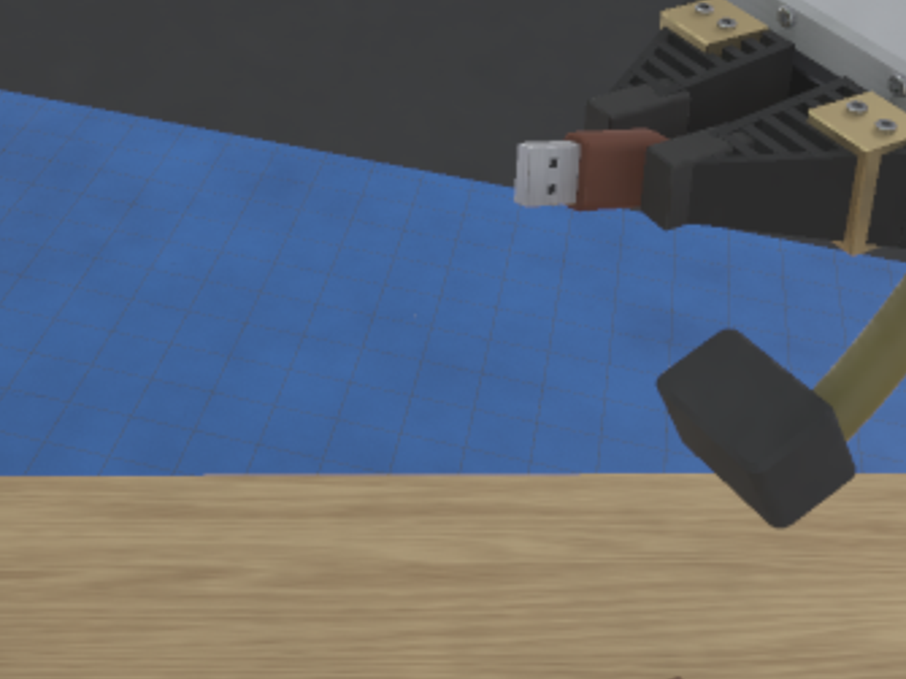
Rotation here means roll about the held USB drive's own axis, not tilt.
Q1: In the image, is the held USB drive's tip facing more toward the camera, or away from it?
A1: Toward
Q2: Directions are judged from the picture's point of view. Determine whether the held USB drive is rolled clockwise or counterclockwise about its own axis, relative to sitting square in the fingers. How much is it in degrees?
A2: Counterclockwise, 16 degrees
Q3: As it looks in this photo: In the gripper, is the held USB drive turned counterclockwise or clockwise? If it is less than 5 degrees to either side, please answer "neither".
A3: Counterclockwise
